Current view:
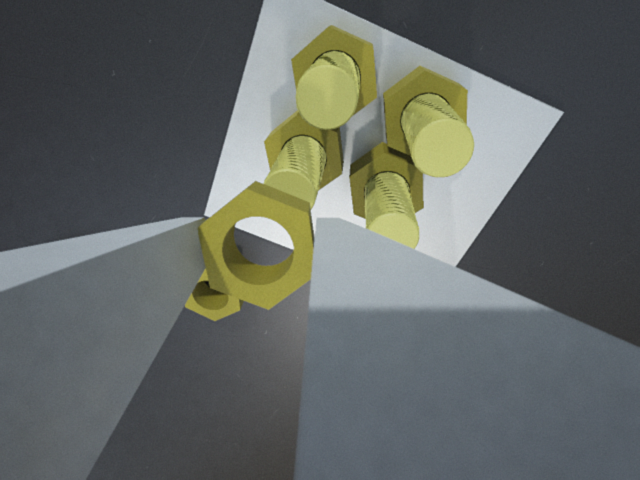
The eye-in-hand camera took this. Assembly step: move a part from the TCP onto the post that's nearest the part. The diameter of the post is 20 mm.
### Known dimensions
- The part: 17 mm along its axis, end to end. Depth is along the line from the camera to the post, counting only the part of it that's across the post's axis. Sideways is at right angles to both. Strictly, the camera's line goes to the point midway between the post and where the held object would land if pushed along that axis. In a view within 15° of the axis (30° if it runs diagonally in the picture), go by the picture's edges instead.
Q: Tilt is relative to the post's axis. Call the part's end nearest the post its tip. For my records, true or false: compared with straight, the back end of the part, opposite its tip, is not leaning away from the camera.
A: True
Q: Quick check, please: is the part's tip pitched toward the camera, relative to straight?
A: No
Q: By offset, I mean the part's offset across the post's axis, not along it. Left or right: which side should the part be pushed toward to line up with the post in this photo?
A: right
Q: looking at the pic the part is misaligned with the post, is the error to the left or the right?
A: to the left
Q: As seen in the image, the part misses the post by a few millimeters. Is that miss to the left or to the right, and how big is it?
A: To the left, 2 mm
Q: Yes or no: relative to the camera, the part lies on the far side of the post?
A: Yes
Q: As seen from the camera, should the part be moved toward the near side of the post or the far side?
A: near
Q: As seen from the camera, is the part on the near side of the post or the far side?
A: far
